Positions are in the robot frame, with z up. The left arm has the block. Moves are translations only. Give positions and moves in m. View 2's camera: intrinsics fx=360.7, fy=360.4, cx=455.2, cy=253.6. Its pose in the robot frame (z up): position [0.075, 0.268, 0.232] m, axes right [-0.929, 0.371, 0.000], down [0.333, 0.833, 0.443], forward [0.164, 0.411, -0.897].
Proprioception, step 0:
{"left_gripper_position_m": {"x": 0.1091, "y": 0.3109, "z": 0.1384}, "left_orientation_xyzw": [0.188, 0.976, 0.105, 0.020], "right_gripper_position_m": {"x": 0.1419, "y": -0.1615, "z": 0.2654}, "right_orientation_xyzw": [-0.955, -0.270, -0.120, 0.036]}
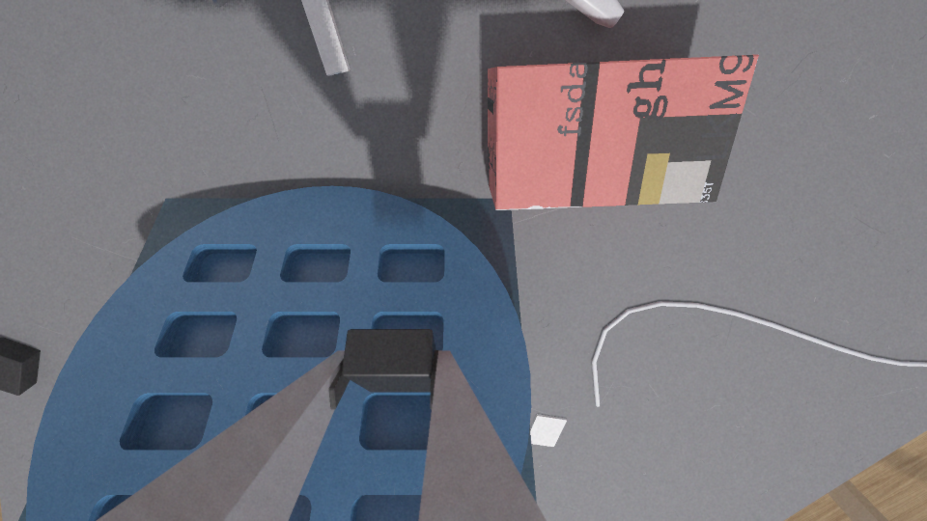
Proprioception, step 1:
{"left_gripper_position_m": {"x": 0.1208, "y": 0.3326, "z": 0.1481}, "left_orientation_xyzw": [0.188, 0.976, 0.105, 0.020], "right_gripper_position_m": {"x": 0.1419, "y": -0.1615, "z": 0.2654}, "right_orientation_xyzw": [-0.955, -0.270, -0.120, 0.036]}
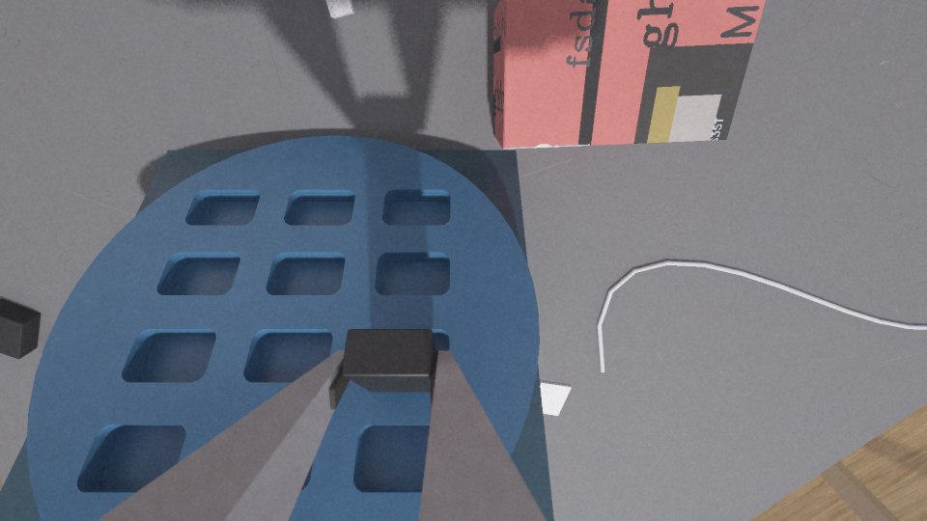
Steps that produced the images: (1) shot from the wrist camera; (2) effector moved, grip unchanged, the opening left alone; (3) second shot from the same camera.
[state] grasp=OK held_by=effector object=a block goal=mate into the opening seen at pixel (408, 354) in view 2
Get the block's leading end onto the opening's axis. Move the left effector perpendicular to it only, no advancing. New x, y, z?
{"x": 0.1189, "y": 0.3284, "z": 0.1418}

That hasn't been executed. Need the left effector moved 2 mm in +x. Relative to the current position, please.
{"x": 0.0020, "y": 0.0000, "z": 0.0000}
